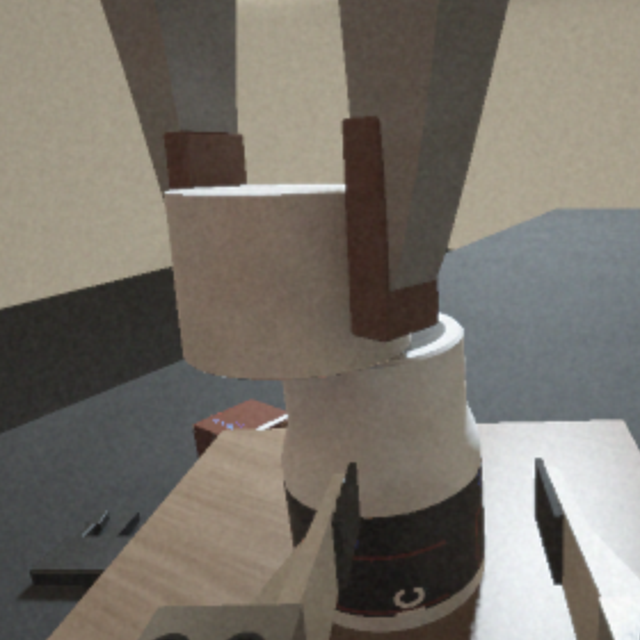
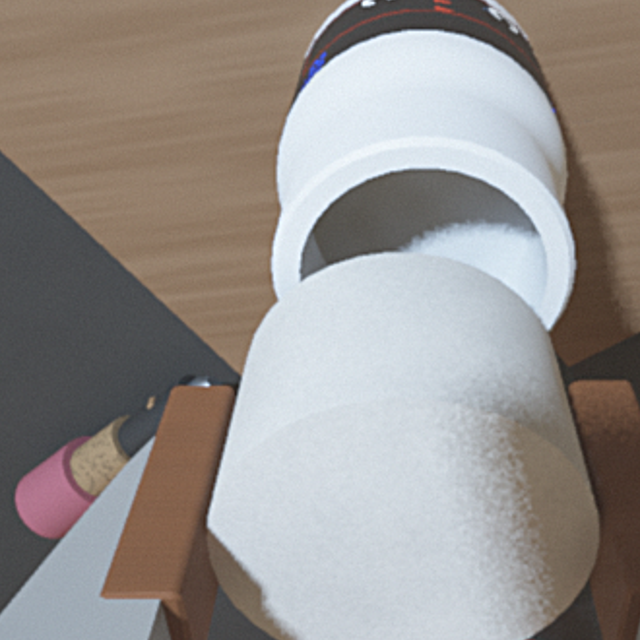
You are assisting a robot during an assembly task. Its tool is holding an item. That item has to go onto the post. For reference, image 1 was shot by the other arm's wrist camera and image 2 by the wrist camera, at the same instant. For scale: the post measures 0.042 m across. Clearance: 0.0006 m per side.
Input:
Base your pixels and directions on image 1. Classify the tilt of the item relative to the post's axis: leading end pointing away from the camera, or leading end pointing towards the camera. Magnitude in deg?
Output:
Towards, 1 degree

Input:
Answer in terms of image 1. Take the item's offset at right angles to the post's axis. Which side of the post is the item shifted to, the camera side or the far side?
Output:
The camera side, 9.2 mm.

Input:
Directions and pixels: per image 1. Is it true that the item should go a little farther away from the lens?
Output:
Yes

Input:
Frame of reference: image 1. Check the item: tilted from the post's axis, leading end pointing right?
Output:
No
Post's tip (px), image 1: [371, 332]
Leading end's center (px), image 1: [301, 342]
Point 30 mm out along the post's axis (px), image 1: [358, 199]
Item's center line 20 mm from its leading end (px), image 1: [294, 247]
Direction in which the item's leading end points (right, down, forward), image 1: [0.01, 0.97, 0.25]
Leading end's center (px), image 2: [401, 387]
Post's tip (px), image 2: [423, 280]
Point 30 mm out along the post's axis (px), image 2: [425, 431]
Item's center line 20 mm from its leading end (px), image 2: [403, 482]
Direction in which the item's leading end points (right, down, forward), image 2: [-0.01, -0.56, 0.83]
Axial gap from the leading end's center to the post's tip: 2.5 mm
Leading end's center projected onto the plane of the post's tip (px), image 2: [402, 376]
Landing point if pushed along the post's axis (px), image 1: [302, 353]

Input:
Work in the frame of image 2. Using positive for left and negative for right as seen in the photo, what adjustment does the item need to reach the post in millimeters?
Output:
-3.1 mm
